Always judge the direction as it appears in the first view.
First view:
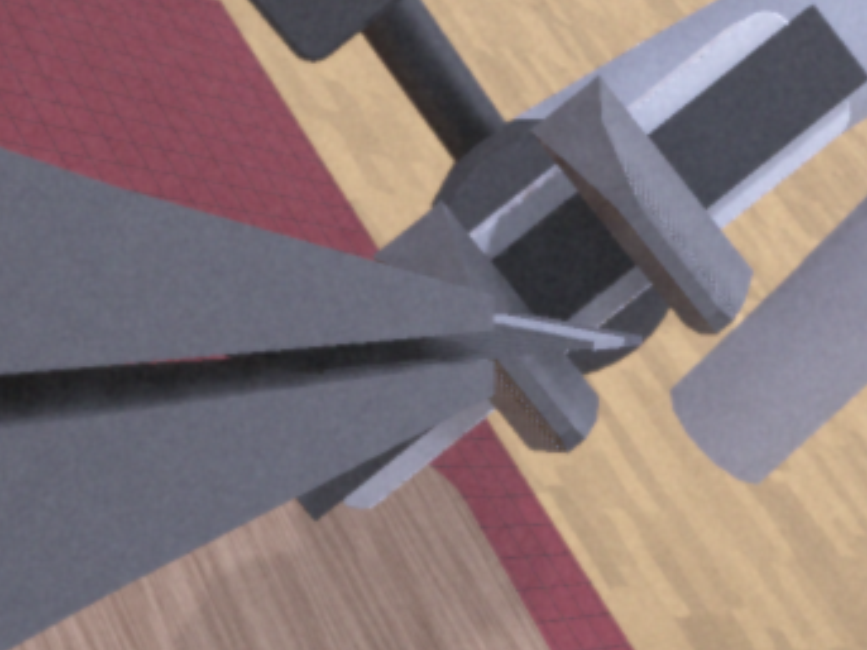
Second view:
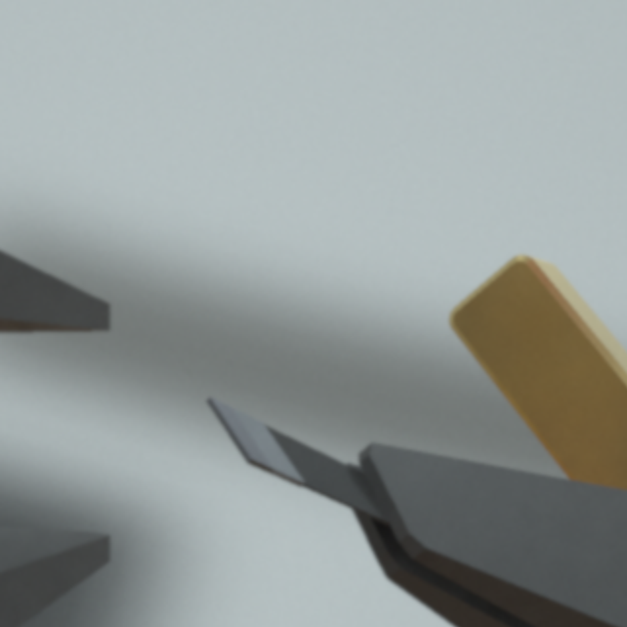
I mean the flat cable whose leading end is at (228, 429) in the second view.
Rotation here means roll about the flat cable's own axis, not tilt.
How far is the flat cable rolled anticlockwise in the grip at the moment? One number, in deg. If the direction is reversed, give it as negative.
-9

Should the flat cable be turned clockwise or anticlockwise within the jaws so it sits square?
anticlockwise
